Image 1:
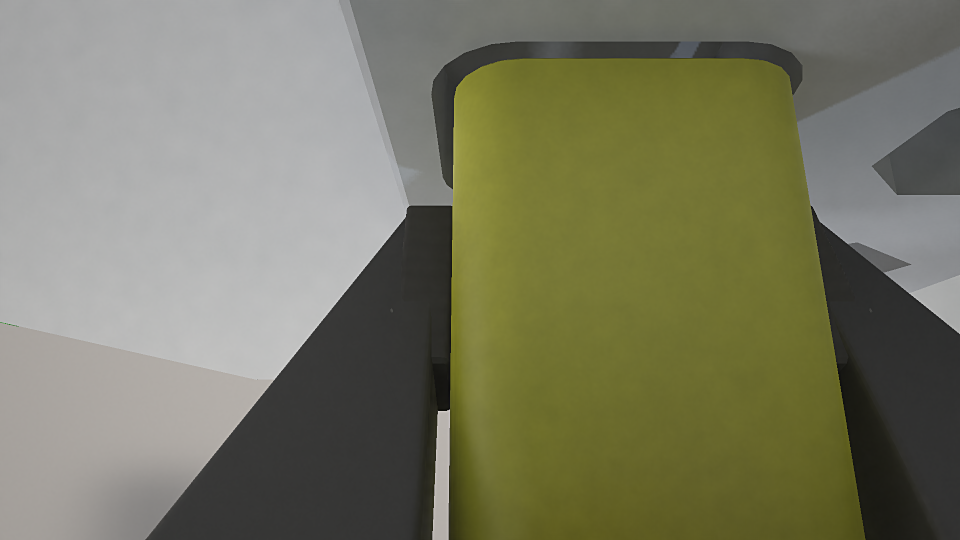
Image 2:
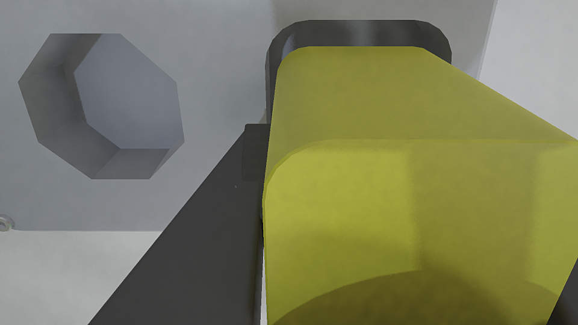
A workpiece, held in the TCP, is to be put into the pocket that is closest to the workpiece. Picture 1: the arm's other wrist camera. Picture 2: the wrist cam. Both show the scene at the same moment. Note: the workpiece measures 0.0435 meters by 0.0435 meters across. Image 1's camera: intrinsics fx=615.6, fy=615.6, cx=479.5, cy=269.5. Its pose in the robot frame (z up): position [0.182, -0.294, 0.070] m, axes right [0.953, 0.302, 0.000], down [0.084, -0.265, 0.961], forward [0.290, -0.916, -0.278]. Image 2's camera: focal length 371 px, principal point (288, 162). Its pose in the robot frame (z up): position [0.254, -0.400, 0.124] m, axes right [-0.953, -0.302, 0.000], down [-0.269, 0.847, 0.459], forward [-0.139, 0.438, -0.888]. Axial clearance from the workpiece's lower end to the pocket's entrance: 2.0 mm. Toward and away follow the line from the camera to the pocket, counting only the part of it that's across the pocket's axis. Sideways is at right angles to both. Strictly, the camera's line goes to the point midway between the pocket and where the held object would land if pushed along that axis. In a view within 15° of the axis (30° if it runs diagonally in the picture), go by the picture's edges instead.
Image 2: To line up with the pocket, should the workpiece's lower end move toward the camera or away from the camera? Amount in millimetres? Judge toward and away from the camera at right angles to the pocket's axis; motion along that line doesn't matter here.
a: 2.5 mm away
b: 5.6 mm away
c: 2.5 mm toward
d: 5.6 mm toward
c

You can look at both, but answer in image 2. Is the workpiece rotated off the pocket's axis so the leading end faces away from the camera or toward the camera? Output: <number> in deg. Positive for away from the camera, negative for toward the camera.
0

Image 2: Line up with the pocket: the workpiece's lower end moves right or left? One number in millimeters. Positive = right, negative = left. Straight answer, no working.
1.4

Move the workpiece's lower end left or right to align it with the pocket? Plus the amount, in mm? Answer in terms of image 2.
1.4 mm right

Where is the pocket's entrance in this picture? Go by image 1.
(595, 141)

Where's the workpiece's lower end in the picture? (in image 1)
(599, 144)

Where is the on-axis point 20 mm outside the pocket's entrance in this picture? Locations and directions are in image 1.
(602, 262)

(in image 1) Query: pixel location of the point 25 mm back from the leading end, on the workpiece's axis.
(609, 303)

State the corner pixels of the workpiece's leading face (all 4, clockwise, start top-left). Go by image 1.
(451, 56), (816, 56), (694, 199), (461, 199)

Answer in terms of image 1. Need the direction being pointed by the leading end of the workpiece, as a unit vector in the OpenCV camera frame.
[0.00, -0.96, 0.28]

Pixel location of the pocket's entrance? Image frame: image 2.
(354, 113)

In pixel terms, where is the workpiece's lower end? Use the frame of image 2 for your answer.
(353, 125)

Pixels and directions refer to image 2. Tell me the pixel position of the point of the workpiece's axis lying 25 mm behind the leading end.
(371, 167)

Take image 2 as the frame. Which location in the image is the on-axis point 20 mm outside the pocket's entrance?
(367, 142)

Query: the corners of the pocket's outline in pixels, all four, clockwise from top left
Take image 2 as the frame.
(263, 19), (460, 19), (426, 188), (268, 188)

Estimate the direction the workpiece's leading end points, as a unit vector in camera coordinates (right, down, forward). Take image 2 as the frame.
[0.00, -0.46, 0.89]

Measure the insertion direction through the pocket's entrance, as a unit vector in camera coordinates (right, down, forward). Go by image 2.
[0.00, -0.46, 0.89]

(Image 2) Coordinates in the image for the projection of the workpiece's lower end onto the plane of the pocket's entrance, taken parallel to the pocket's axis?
(352, 122)

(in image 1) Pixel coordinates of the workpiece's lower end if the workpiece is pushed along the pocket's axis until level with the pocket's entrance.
(599, 132)

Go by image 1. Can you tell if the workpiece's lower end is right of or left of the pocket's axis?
Right

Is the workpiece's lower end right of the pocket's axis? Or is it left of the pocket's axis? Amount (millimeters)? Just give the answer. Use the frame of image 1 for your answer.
0.7 mm right
